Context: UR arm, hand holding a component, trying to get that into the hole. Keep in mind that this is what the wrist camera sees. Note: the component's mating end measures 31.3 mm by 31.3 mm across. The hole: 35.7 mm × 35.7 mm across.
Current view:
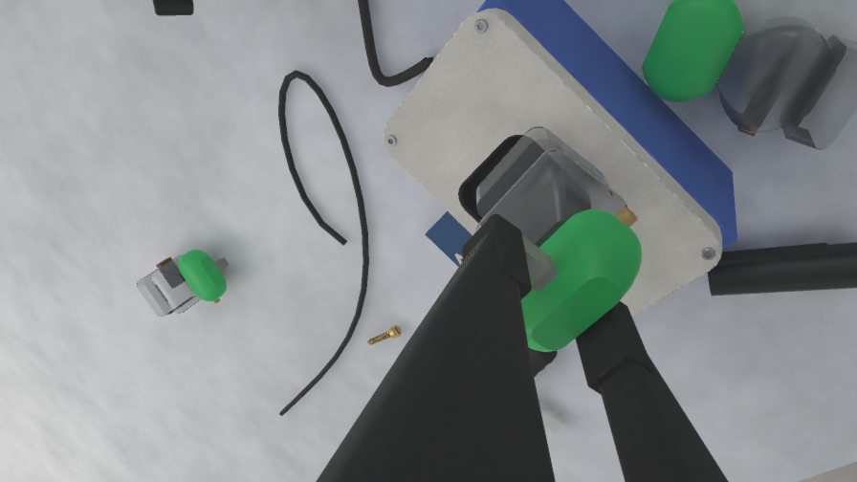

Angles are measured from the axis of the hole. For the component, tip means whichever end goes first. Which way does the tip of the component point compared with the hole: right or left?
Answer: Left
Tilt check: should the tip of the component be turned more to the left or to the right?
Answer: right
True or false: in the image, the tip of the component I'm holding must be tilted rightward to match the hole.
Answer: True
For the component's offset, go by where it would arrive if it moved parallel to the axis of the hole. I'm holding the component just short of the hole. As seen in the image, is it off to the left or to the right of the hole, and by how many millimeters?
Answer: To the right, 7.1 mm
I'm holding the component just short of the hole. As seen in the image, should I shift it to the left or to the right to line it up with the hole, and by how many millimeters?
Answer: To the left, 7.1 mm
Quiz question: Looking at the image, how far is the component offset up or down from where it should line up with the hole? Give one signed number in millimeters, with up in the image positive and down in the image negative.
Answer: +10.0 mm
